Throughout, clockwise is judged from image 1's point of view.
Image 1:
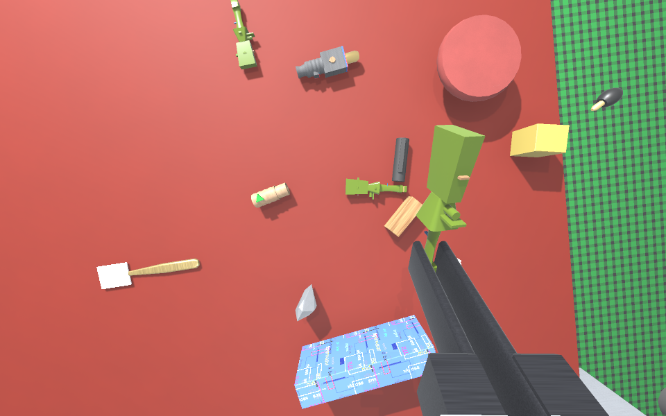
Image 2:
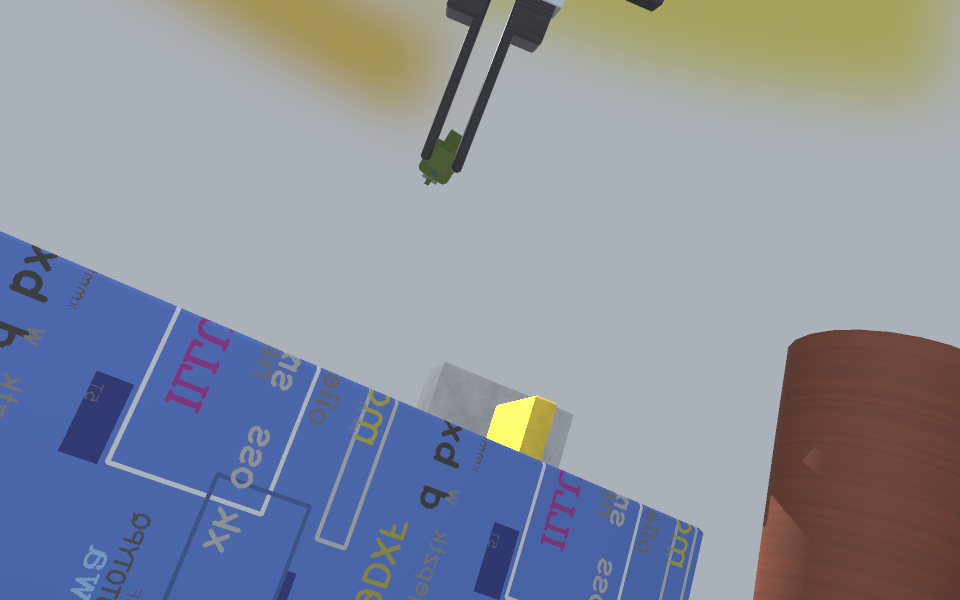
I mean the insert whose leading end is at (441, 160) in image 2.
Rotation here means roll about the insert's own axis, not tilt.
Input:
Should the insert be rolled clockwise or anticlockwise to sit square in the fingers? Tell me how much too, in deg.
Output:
11° clockwise
